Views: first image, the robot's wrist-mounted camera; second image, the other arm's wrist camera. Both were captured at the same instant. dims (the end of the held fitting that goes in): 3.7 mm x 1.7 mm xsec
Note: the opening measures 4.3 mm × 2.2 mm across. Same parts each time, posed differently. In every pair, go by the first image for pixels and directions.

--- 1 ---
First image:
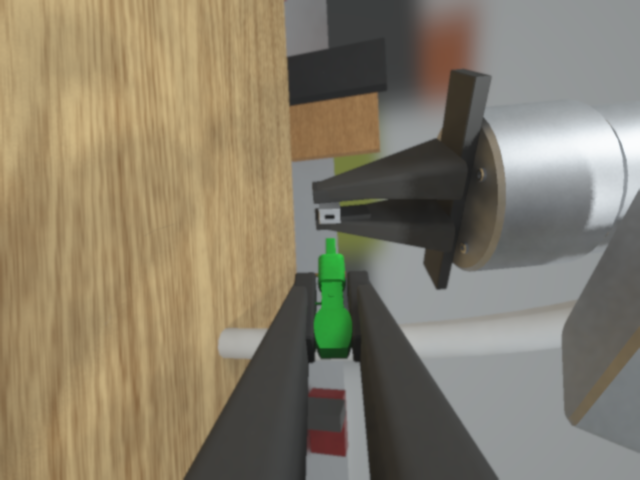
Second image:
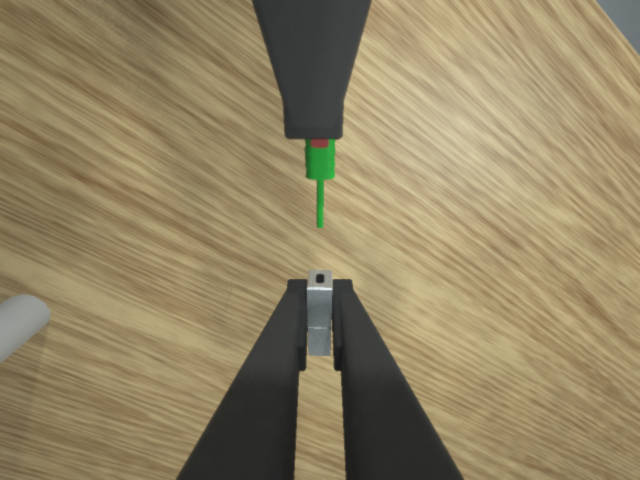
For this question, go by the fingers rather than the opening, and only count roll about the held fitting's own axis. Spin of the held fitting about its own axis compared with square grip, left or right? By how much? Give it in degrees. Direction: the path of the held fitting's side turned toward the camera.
0 degrees

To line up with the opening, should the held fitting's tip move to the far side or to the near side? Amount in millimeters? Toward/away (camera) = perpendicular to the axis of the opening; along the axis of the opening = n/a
0.0 mm

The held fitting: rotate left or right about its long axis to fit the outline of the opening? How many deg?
0 degrees

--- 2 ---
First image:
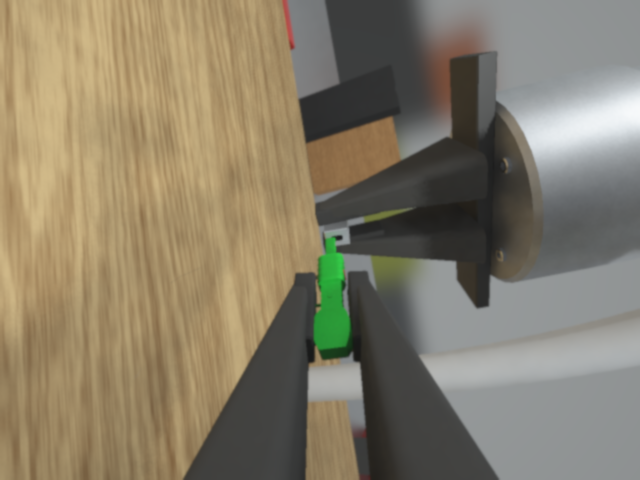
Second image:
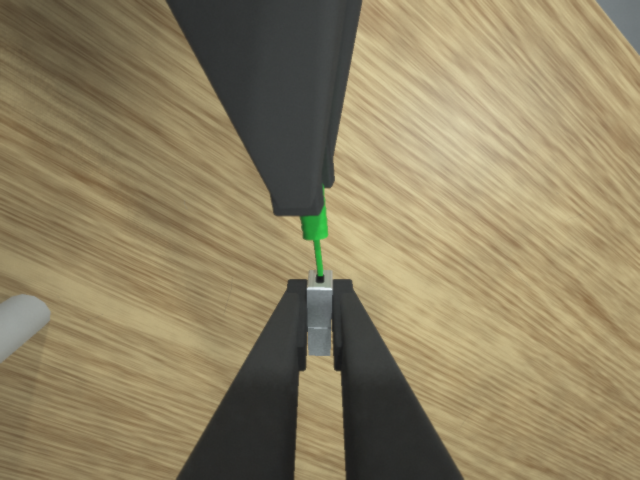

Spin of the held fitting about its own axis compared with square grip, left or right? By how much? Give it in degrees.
10 degrees left

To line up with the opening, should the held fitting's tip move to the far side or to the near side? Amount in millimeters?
0.4 mm to the near side

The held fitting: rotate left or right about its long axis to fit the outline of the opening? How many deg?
1 degree right

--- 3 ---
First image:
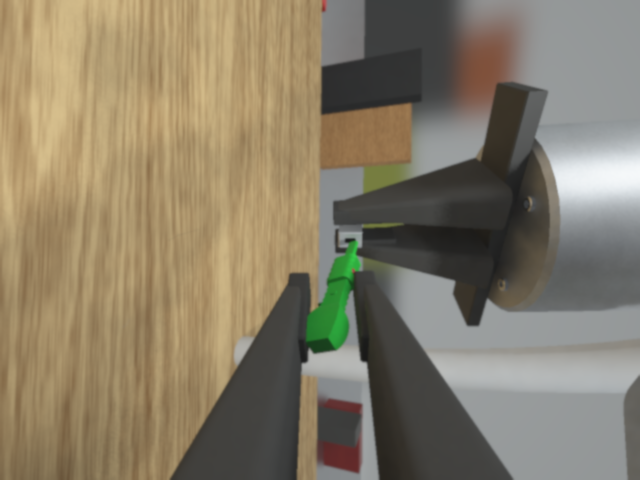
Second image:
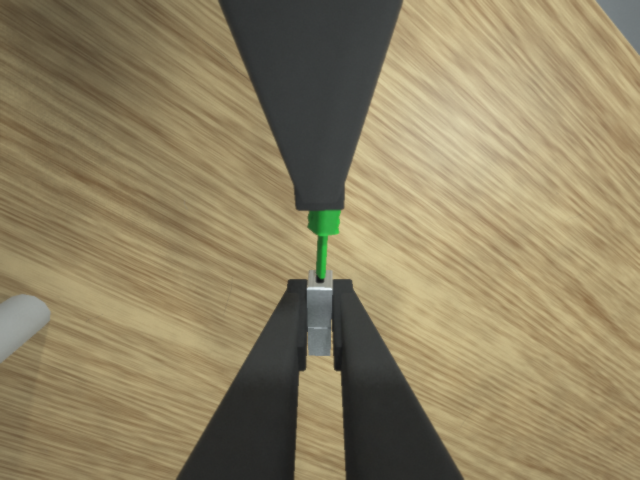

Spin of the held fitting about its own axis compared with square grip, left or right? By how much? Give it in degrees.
26 degrees left

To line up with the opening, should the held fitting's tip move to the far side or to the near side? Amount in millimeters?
0.2 mm to the far side

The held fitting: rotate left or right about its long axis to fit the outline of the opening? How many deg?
26 degrees right

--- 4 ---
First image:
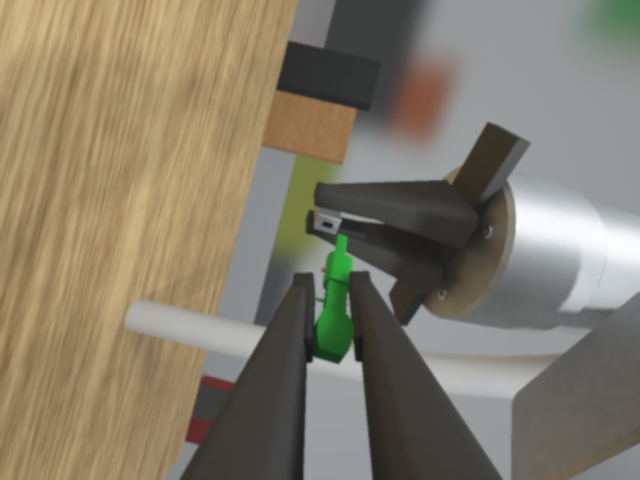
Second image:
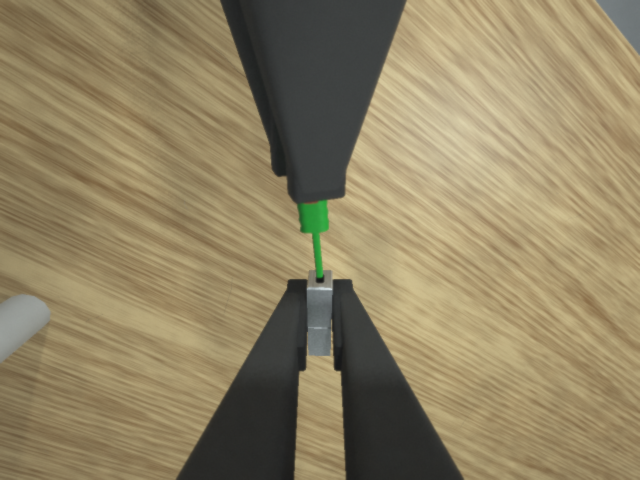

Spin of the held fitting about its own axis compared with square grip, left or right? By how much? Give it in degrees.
21 degrees right

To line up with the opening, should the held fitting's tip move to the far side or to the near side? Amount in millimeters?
2.1 mm to the near side

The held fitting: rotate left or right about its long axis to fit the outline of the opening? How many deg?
0 degrees

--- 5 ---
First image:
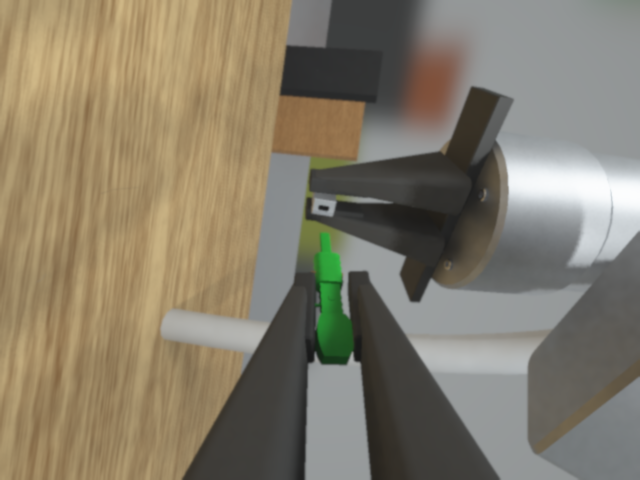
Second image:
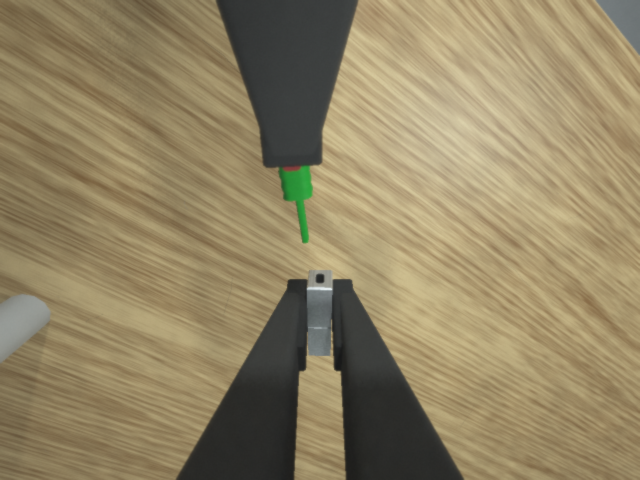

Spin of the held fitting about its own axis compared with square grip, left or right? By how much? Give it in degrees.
11 degrees right

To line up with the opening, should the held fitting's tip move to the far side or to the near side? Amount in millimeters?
3.9 mm to the near side

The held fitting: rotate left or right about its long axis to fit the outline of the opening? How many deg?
2 degrees right

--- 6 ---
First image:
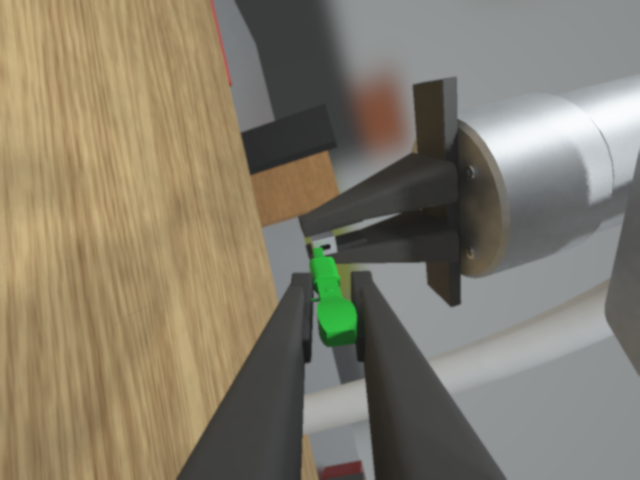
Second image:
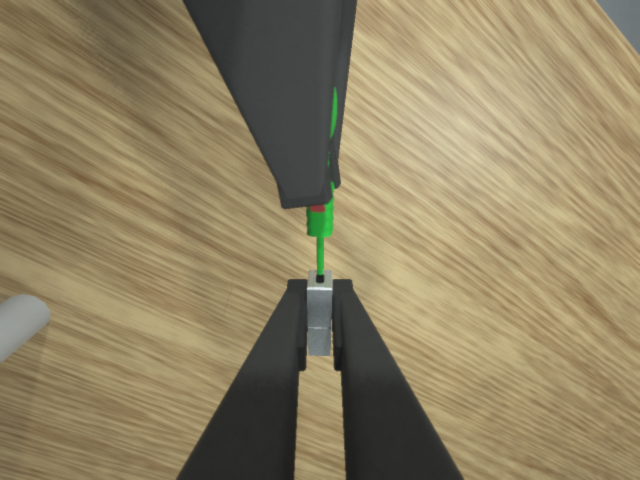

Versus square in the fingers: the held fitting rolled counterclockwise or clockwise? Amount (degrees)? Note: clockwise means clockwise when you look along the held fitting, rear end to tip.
1 degree counterclockwise

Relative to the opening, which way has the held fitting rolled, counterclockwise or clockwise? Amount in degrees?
7 degrees clockwise
